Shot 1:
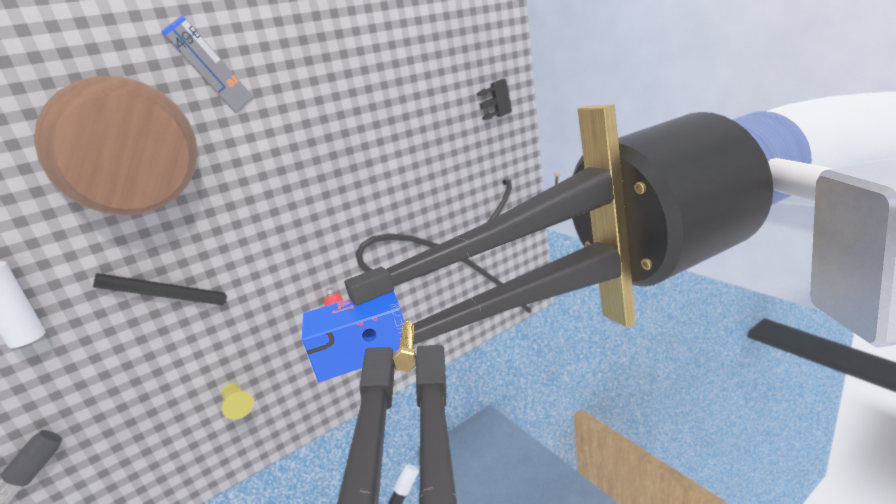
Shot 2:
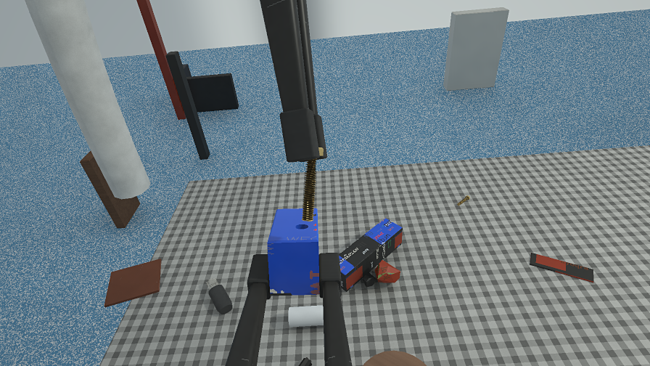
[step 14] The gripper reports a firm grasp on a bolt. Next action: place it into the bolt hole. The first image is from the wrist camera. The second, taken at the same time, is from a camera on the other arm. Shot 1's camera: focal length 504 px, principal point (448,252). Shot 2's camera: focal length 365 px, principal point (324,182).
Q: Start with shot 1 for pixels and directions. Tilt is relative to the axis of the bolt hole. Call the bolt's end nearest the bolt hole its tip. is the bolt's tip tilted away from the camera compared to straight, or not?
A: yes
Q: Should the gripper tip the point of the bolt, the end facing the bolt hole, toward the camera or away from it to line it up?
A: Toward the camera
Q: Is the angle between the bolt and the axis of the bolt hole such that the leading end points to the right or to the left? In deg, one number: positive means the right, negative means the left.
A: 10.8
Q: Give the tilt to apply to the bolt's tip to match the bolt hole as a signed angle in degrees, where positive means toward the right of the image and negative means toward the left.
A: -10.8°
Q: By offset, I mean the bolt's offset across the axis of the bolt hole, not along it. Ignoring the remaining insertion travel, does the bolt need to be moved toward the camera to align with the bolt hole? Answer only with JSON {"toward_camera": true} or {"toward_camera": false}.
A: {"toward_camera": false}
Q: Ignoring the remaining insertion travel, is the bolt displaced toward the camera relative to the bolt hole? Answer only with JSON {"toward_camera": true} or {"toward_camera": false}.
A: {"toward_camera": true}
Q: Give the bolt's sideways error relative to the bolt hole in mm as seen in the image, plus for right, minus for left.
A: +12.8 mm
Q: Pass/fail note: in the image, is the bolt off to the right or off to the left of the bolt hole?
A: Off to the right
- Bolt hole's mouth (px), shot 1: (369,335)
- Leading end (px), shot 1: (408,326)
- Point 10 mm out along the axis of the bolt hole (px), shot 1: (372,349)
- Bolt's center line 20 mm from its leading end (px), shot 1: (405,355)
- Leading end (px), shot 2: (307,220)
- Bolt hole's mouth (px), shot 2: (301,226)
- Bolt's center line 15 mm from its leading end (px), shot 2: (310,175)
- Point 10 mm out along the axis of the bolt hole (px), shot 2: (300,201)
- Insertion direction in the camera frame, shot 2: [0.01, 0.96, 0.27]
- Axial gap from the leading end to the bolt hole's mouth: 7.4 mm
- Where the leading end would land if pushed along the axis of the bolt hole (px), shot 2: (308,240)
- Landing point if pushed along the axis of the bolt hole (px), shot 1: (404,316)
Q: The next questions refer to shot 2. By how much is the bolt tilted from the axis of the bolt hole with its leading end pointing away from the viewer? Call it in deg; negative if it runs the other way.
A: -10.6
